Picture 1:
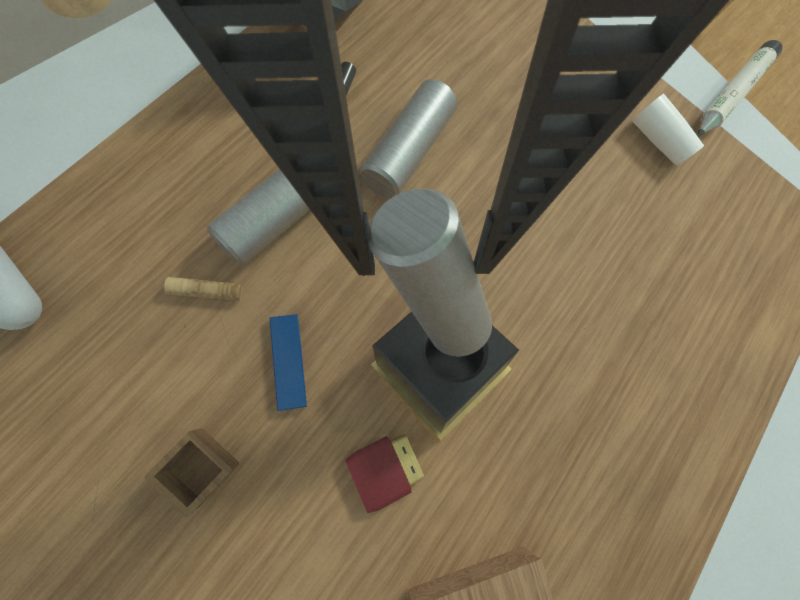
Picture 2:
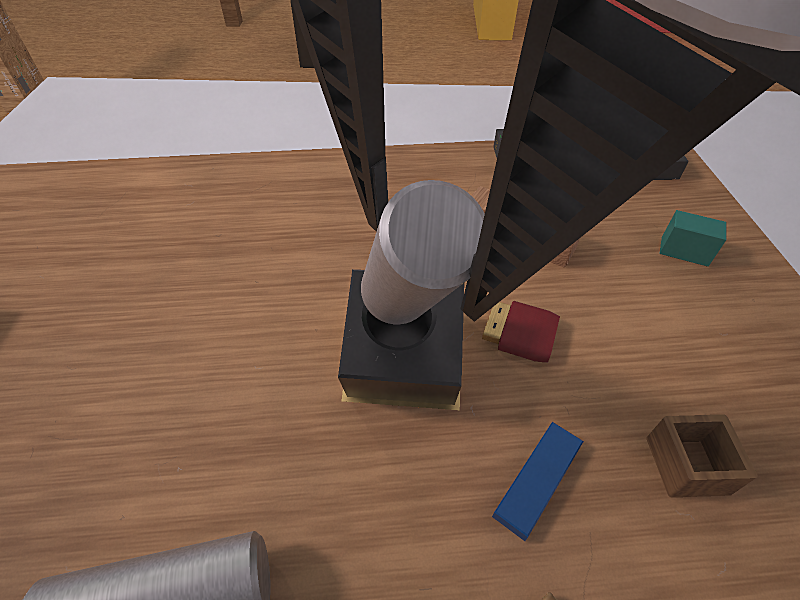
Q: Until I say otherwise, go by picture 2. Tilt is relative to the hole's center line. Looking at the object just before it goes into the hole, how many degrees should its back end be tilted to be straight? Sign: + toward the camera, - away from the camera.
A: -15°

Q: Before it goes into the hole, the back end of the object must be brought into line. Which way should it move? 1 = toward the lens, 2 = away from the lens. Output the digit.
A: 2

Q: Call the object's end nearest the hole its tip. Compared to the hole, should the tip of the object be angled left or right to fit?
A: Right.

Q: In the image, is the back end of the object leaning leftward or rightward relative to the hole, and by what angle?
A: Rightward, 8°

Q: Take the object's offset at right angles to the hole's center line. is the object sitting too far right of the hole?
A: no
